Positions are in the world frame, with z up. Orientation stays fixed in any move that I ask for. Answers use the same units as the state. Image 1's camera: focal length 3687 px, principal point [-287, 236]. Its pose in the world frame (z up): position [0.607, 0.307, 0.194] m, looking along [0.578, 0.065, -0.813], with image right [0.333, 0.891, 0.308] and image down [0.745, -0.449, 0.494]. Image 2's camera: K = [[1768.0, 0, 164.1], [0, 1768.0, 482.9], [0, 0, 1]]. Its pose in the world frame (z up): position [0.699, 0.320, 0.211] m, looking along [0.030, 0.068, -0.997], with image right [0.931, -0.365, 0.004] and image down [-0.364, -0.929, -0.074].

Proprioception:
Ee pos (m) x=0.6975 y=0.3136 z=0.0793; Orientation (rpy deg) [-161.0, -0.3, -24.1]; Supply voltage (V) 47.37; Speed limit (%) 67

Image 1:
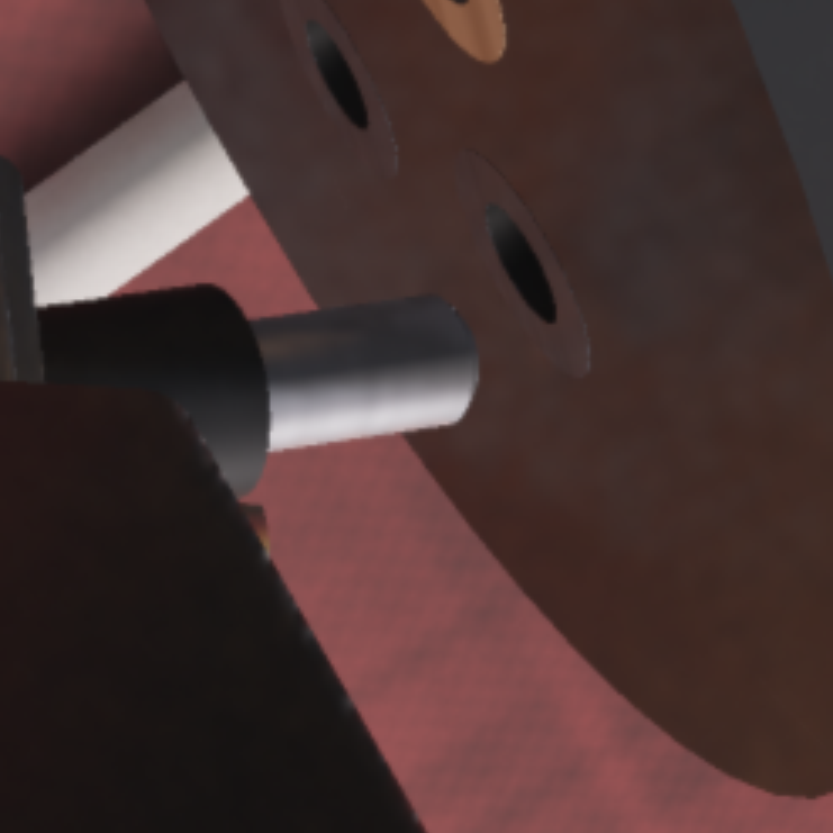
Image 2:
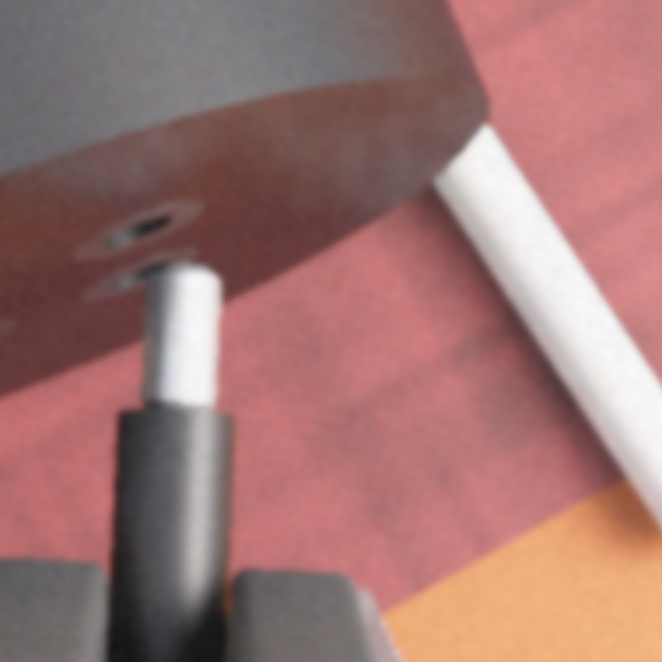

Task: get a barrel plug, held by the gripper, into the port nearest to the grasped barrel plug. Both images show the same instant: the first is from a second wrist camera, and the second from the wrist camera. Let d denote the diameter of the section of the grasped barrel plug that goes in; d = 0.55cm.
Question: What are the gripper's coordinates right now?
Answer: x=0.6975 y=0.3136 z=0.0793
